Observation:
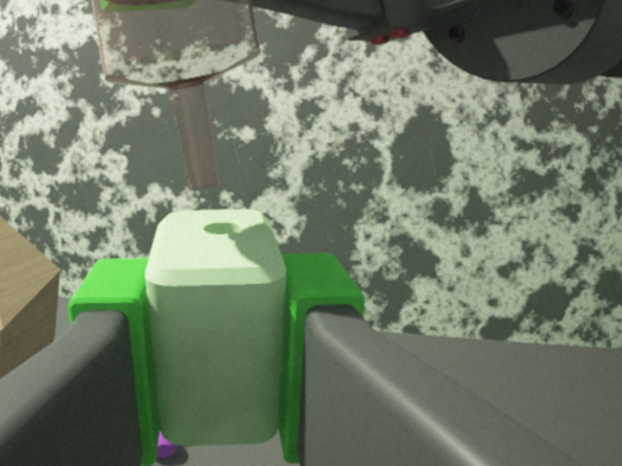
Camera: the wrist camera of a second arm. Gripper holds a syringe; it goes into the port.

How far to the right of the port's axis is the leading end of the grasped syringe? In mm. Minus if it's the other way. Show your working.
Tip at x=204, y=186, port at x=221, y=228
Gap along the axis ≈ 6.7 mm
Pushed straight in, it lands at x=206, y=230
Its miss has a component of 15.7 px to the left
Scale that way ≈ 6.74 px/mm
Offset = 15.7 / 6.74 = 2.3 mm
Final answer: -2.3
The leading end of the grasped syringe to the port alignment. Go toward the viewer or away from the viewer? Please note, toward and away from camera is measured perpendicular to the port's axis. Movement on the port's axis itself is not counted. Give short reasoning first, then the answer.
Tip at x=204, y=186, port at x=221, y=228
Gap along the axis ≈ 6.7 mm
Pushed straight in, it lands at x=206, y=230
Its miss has a component of 2.2 px toward the viewer
Scale that way ≈ 2.26 px/mm
Offset = 2.2 / 2.26 = 1.0 mm
Final answer: away
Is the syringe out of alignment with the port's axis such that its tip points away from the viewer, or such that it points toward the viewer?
toward
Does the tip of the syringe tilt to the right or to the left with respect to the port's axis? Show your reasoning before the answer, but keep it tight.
Tip at x=204, y=186
20 mm back along its center line: x=180, y=51
If it were straight, that would be at x=198, y=45
The difference has a component of 19.9 px to the left
At about 7.19 px/mm, that's 19.9 / 7.19 = 2.8 mm
Its back end leans asin(2.8 / 20) = 8° that way, so its tip points to the right
Final answer: right
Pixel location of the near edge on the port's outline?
x=222, y=234
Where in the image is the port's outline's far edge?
x=221, y=222
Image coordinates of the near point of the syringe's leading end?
x=203, y=187
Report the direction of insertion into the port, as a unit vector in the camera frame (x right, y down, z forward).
[0.04, 0.92, 0.40]
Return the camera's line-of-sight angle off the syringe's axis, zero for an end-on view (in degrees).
88°
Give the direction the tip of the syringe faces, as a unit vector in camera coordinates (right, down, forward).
[0.17, 0.97, 0.19]
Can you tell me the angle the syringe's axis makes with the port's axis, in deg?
14°
